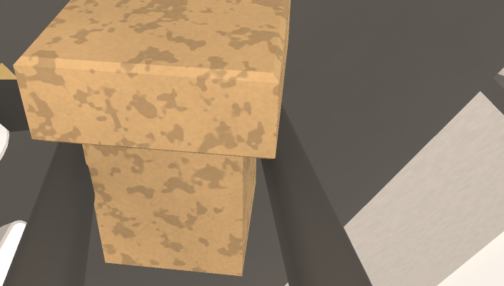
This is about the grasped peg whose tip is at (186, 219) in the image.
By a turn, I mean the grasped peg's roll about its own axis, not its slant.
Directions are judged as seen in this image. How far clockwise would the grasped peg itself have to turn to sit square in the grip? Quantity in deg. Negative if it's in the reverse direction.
-14
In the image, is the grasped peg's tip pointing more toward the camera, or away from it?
Away
